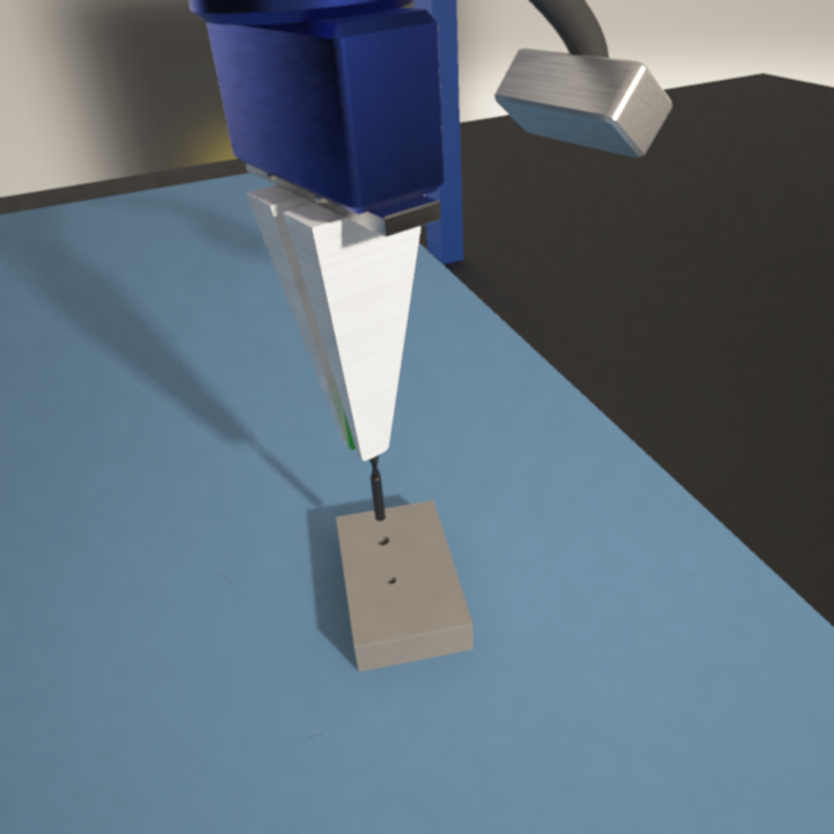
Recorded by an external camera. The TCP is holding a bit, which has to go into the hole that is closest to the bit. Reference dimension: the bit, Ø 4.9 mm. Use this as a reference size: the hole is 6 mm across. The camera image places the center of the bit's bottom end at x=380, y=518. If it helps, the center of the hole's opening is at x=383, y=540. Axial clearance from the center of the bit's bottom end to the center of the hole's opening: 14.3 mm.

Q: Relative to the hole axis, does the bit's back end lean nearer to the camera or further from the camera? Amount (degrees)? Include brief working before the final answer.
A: If it were straight, the bit would be seen about 47° from end-on
It's seen about 47° from end-on
Its back end leans 47 - 47 = 0°
Answer: 0 degrees
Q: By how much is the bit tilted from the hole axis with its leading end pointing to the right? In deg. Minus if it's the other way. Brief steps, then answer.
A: Leading end at x=380, y=518
30 mm back along its center line: x=374, y=467
If it were straight, that would be at x=374, y=467
The difference has a component of 0.1 px to the right
At about 2.3 px/mm, that's 0.1 / 2.3 = 0.0 mm
Its back end leans asin(0.0 / 30) = 0° that way
Answer: 0
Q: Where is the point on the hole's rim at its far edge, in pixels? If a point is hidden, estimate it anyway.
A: x=382, y=536
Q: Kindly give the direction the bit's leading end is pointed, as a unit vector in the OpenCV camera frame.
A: [0.07, 0.82, 0.57]
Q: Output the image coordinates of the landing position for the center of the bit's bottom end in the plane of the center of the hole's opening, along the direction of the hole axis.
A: x=383, y=540
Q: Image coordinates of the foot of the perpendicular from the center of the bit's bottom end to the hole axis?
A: x=380, y=518
